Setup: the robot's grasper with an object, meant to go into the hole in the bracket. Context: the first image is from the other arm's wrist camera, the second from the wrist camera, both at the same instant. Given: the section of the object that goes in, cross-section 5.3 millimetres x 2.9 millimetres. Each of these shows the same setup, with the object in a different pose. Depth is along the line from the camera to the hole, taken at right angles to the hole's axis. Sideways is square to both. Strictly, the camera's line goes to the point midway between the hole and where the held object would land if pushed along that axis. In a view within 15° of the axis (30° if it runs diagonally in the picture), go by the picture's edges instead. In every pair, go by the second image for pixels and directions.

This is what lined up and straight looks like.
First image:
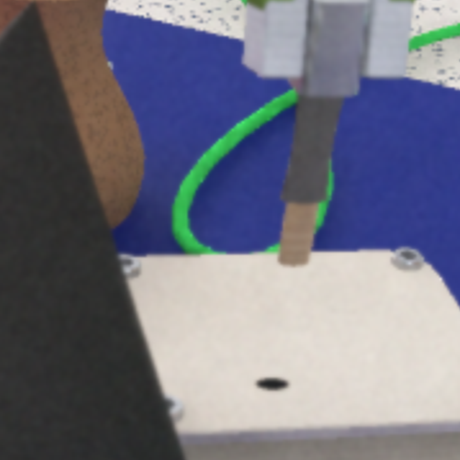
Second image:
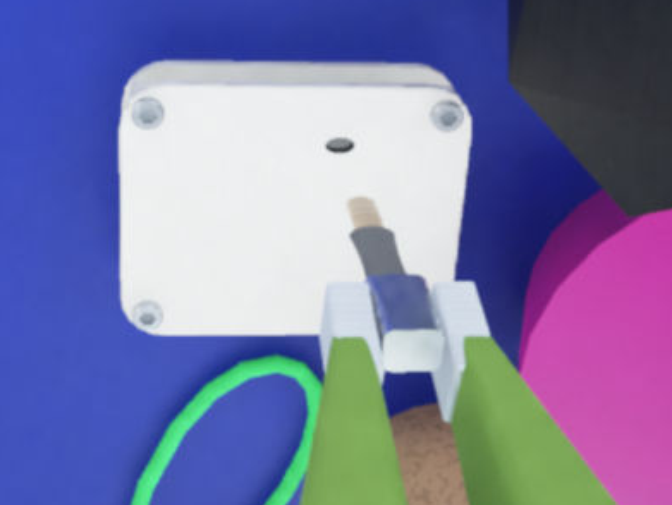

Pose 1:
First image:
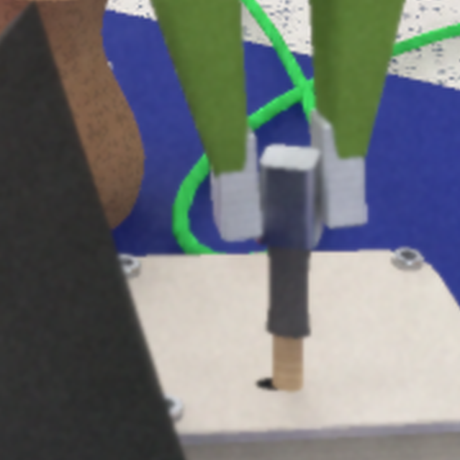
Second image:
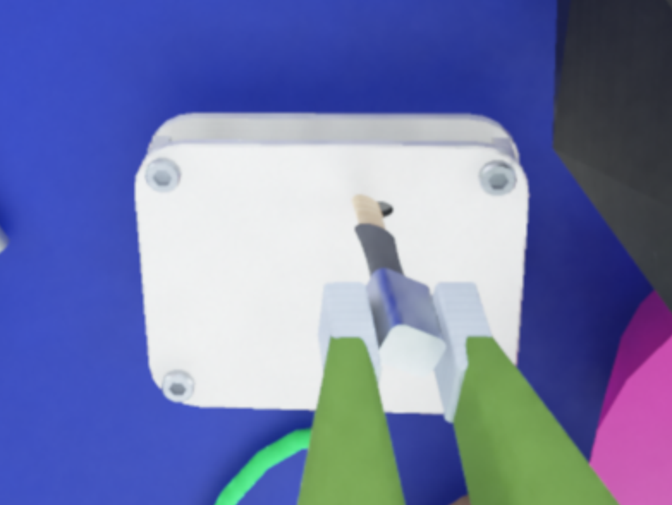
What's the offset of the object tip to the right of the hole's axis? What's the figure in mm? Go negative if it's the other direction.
-2.1
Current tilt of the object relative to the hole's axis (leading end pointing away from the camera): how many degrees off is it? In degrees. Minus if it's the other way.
0
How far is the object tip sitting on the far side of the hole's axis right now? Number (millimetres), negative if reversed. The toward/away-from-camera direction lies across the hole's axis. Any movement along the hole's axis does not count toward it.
-1.8
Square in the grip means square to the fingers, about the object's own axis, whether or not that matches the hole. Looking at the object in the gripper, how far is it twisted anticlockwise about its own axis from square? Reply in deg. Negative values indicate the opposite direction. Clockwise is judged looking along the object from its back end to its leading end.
-23
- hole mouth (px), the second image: x=376, y=209
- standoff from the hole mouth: 0.7 mm

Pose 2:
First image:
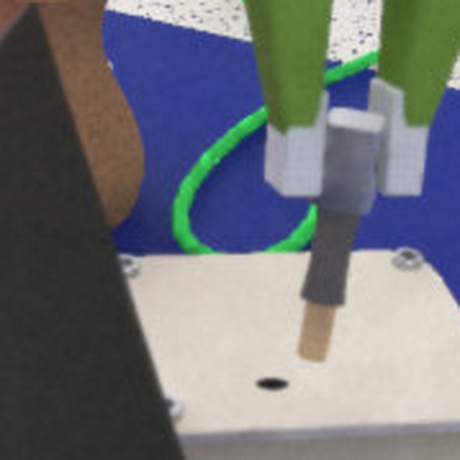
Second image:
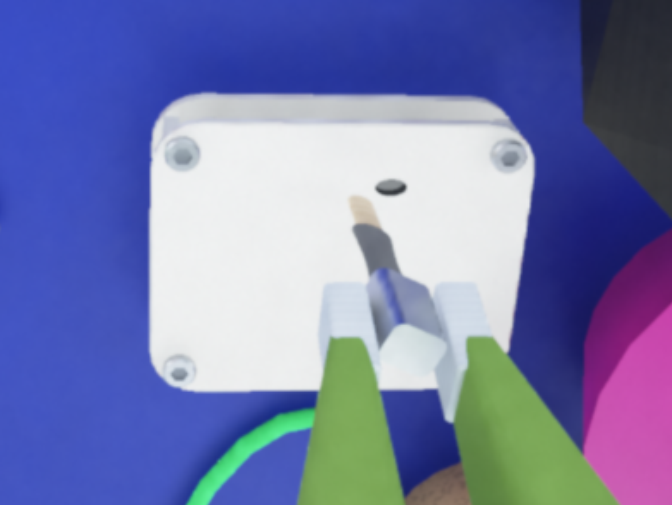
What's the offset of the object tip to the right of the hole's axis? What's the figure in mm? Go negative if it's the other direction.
-6.0
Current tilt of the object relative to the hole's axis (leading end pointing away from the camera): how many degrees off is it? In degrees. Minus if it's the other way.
0
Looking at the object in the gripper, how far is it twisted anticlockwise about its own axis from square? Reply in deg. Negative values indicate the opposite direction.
-26
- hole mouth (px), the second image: x=391, y=187
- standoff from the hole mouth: 5.2 mm

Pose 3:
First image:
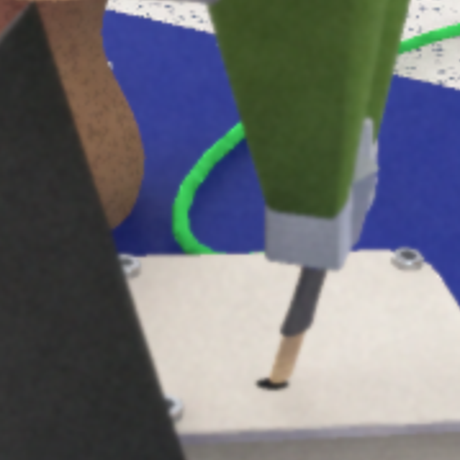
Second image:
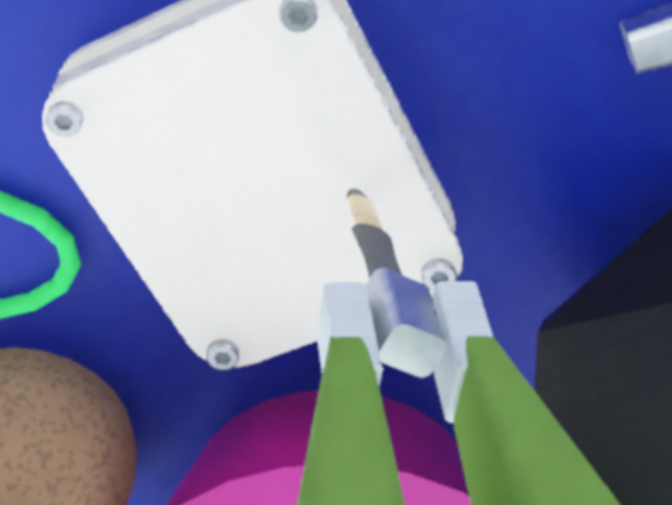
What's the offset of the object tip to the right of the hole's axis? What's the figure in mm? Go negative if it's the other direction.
+0.4
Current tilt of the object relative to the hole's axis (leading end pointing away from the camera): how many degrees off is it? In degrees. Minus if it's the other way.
+6
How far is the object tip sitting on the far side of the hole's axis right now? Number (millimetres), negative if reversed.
-1.2
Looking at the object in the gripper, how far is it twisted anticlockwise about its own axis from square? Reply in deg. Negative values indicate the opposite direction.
-24
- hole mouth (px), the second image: x=357, y=201
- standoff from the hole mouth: 2.5 mm

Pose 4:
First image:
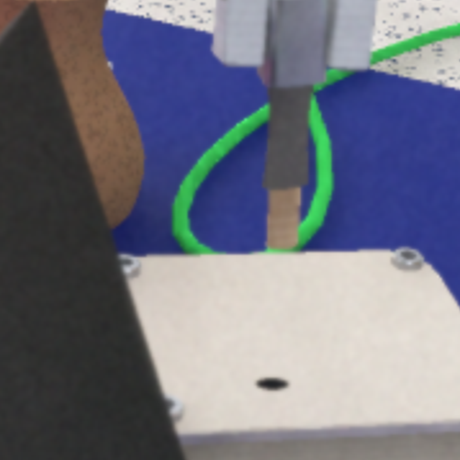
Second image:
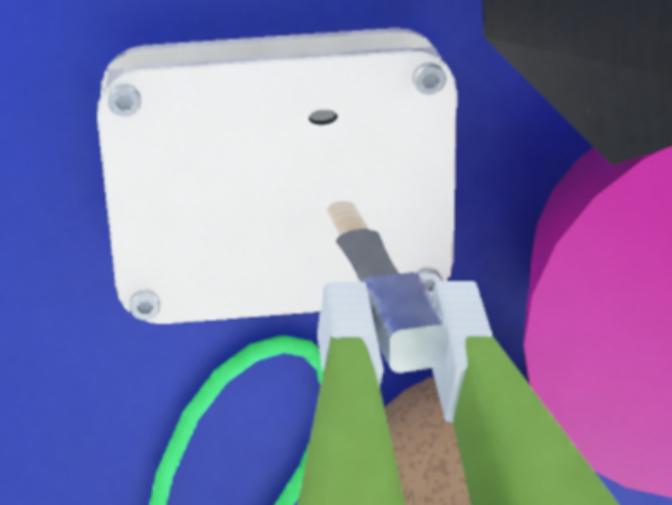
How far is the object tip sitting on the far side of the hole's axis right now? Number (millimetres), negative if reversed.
+7.0
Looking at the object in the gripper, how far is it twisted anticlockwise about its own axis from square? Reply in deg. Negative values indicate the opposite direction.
+5
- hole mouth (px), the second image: x=323, y=117
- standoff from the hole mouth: 23.7 mm

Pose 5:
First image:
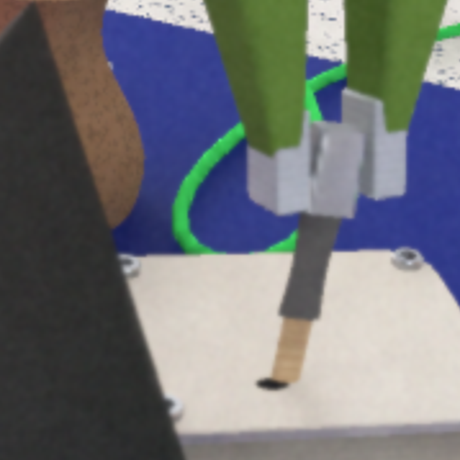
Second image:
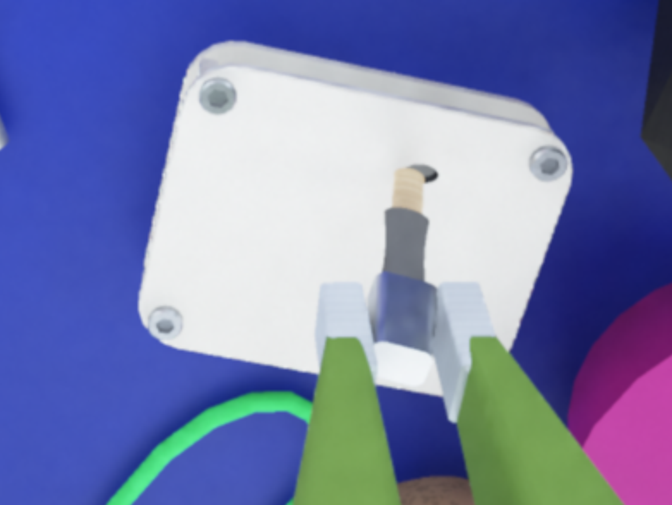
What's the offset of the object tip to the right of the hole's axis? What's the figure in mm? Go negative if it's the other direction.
-2.1
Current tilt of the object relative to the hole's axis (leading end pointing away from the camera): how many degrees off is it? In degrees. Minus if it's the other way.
-7
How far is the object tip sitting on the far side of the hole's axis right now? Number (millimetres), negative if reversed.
-0.9
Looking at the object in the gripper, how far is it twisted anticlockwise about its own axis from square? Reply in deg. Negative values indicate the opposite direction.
-9
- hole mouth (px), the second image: x=422, y=173
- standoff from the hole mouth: 0.6 mm
